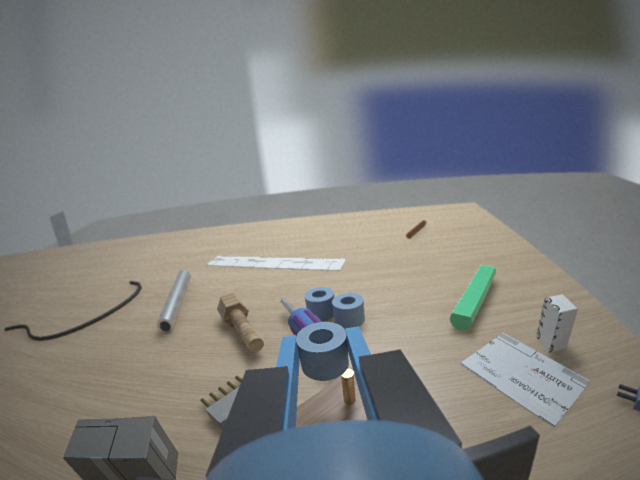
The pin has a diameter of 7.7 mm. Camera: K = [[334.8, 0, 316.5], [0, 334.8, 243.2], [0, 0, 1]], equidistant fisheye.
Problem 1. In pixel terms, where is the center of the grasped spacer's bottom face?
(325, 364)

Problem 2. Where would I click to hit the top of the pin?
(347, 373)

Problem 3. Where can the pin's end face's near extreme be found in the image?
(347, 377)

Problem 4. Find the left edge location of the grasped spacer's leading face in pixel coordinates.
(301, 367)

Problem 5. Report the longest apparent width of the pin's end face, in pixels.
13

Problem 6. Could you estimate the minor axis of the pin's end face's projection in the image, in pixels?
9

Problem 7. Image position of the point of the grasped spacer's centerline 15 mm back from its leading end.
(322, 344)

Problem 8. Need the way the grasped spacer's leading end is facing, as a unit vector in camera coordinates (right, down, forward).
[0.12, 0.93, 0.35]

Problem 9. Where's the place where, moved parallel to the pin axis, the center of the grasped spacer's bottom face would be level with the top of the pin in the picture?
(327, 377)
